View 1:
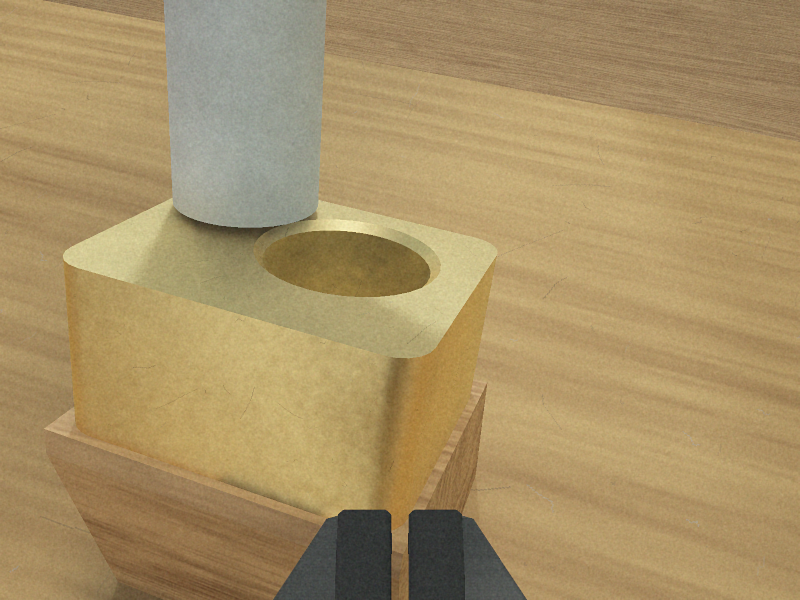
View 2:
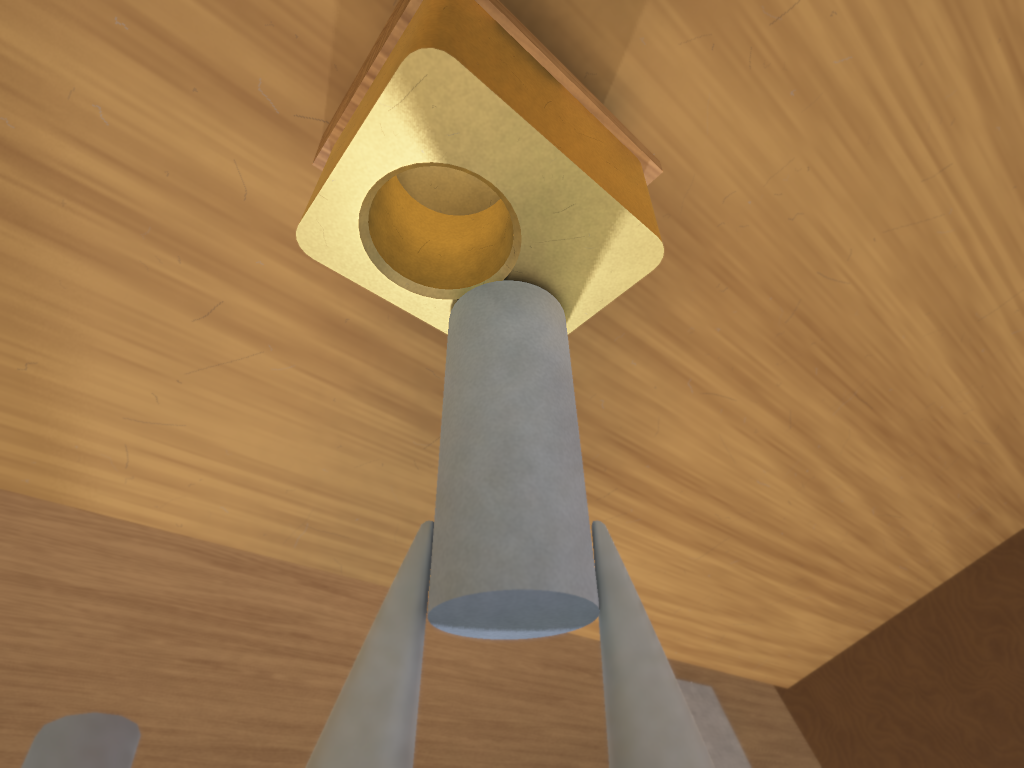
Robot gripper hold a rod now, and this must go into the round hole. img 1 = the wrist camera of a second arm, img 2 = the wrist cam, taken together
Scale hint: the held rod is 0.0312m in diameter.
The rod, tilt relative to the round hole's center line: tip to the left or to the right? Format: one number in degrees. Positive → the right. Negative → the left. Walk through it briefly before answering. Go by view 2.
Tip at (507, 325)
50 mm back along its center line: (511, 495)
If it were straight, that would be at (503, 493)
The difference has a component of 8.2 px to the right
At about 4.75 px/mm, that's 8.2 / 4.75 = 1.7 mm
Its tail end leans asin(1.7 / 50) = 2° that way, so its tip points to the left
=> -2
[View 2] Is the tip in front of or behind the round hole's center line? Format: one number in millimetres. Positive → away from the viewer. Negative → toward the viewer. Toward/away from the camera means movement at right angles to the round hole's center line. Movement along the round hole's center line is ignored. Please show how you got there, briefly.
View 2: tip at (507, 325), round hole at (441, 238)
View 1: tip at (246, 201), round hole at (348, 254)
Let g be the gap along the axis, d the offset away from view 2's camera, and s the offset to the right in view 2
s ≈ 18.1 mm
In view 2 it looks 18.7 mm out along the axis: 0.59 g + 0.8 d - 0.09 s = 18.7
In view 1 it looks 9.3 mm out along the axis: 0.92 g + 0.39 d - 0.09 s = 9.3
Solving: g = 1.6 mm, d = 24.2 mm
=> 24.2
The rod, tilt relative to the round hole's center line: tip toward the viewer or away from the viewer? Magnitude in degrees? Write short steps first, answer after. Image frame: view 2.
If it were straight, the rod would be seen about 44° from end-on
It's seen about 45° from end-on
Its tail end leans 45 - 44 = 1° away from the viewer, so its tip points toward the viewer
=> Toward, 1°
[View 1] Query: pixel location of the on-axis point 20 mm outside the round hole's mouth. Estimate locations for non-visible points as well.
(357, 157)
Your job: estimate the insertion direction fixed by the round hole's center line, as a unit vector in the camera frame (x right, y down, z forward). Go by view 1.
[-0.12, 0.89, 0.44]
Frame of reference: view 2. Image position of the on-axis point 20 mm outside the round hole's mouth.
(431, 296)
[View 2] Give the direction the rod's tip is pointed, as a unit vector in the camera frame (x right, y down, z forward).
[-0.03, -0.78, 0.62]
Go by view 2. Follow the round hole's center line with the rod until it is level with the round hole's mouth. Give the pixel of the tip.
(507, 321)
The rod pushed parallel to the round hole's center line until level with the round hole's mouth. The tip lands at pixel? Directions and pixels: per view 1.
(246, 208)
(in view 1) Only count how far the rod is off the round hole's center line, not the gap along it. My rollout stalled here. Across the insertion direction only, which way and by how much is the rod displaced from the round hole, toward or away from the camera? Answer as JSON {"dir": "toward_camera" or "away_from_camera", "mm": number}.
{"dir": "away_from_camera", "mm": 21.1}
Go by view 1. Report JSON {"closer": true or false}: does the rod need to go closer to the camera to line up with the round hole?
{"closer": true}
